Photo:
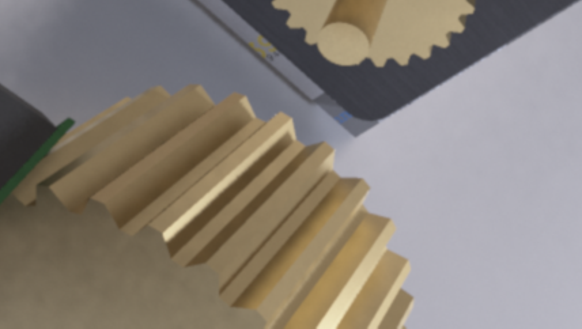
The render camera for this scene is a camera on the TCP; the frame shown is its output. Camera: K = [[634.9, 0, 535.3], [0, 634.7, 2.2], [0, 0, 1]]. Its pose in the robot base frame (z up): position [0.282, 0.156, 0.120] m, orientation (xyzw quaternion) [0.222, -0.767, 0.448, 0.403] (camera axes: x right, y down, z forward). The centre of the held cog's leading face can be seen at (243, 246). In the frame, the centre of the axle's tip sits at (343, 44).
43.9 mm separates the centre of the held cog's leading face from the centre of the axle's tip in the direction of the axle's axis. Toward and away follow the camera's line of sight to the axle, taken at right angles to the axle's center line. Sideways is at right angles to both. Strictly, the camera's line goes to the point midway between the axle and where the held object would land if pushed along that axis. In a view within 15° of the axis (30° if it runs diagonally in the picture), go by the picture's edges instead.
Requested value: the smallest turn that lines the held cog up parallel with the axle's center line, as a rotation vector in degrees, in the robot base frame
[9, 0, 15]
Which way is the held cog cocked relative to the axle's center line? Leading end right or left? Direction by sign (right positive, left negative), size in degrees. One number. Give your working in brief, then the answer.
Leading end at (243, 246)
10 mm back along its center line: (185, 308)
If it were straight, that would be at (211, 317)
The difference has a component of 27.5 px left
At about 9.09 px/mm, that's 27.5 / 9.09 = 3.0 mm
Its rear end leans asin(3.0 / 10) = 17° that way, so its leading end points right
=> 17
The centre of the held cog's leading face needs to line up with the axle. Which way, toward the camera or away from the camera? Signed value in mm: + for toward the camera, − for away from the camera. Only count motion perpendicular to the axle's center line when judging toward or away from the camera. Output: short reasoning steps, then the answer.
Leading end at (243, 246), axle at (343, 44)
Gap along the axis ≈ 43.9 mm
Pushed straight on, it lands at (331, 53)
Its miss has a component of 12.5 px away from the camera
Scale that way ≈ 4.29 px/mm
Offset = 12.5 / 4.29 = 2.9 mm
=> 2.9
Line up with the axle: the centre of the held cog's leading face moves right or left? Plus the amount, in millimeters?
1.4 mm right
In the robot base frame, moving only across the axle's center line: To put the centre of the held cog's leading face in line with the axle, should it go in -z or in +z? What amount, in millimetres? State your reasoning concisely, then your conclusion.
Move right ≈ 1.4 mm, along [-0.89, 0.00, 0.45]
Move away from the camera ≈ -2.9 mm, along [-0.45, 0.00, -0.89]
z: 1.4 × 0.45 + -2.9 × -0.89 = 3.2 mm
=> 3.2 mm +z
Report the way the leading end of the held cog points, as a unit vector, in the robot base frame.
[-0.26, -0.95, 0.16]
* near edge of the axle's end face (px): (351, 25)
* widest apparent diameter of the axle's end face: 53 px
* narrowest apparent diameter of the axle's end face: 41 px
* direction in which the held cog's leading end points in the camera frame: [0.26, -0.38, 0.89]
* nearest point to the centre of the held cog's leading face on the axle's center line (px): (260, 235)
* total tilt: 18°
